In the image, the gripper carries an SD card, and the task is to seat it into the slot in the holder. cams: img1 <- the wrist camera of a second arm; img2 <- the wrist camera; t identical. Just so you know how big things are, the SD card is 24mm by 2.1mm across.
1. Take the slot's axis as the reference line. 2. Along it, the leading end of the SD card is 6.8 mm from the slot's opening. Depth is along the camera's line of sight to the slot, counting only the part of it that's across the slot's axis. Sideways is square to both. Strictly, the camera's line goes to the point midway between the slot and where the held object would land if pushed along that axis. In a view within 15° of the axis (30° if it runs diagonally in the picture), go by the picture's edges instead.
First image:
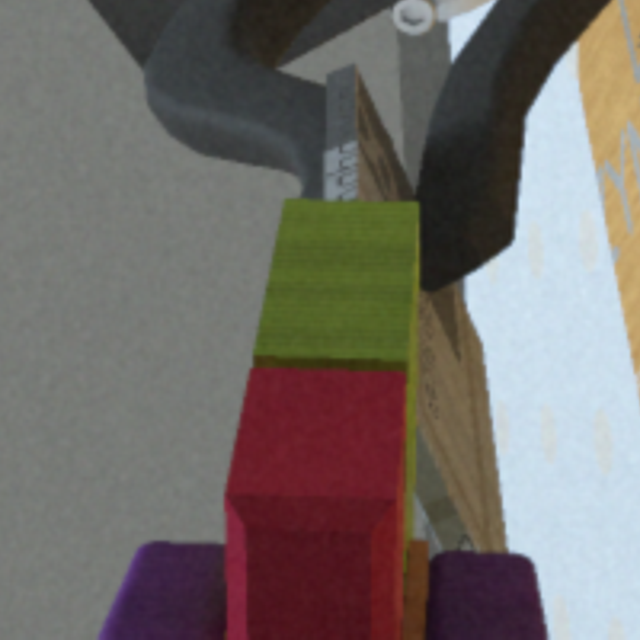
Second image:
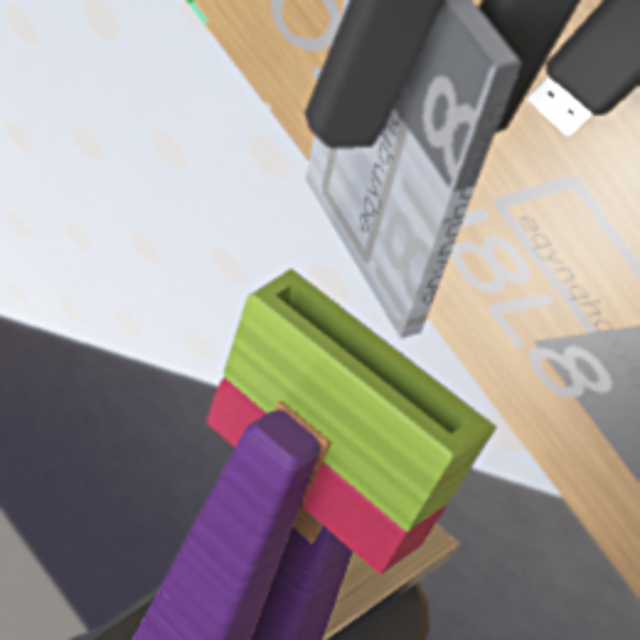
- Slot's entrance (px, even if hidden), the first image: (351, 439)
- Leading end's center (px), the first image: (423, 475)
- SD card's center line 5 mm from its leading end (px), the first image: (420, 424)
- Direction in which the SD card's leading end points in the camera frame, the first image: [0.05, 0.31, -0.95]
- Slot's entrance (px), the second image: (368, 355)
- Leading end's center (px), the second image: (360, 254)
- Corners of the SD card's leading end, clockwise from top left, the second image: (304, 181), (323, 176), (420, 334), (399, 340)
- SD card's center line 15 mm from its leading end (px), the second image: (392, 139)
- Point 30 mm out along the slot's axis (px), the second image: (475, 123)
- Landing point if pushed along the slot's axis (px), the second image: (341, 300)
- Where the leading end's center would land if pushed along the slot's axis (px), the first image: (418, 556)
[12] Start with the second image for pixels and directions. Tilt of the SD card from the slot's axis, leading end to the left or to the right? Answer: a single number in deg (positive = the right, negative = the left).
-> 5
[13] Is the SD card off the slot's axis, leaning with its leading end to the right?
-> Yes
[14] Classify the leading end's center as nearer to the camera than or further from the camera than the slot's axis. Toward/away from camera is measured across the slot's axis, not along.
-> Further
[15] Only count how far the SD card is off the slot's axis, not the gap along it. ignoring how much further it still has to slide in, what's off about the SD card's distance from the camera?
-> it's too far
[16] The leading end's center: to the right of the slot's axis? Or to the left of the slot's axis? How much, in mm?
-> 5 mm left
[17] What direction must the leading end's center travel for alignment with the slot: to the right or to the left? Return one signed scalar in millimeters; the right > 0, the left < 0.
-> 5
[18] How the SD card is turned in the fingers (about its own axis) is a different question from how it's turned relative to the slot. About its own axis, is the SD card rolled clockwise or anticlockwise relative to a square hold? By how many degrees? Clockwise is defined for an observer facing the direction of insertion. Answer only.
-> 11° anticlockwise
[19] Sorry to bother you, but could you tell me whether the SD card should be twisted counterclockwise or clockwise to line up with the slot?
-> Counterclockwise
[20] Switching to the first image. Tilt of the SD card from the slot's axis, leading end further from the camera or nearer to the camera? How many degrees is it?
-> 3° nearer
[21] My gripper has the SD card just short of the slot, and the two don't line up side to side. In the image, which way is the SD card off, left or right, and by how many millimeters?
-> Right, 4 mm
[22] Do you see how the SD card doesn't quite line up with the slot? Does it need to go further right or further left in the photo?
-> It needs to go further left.
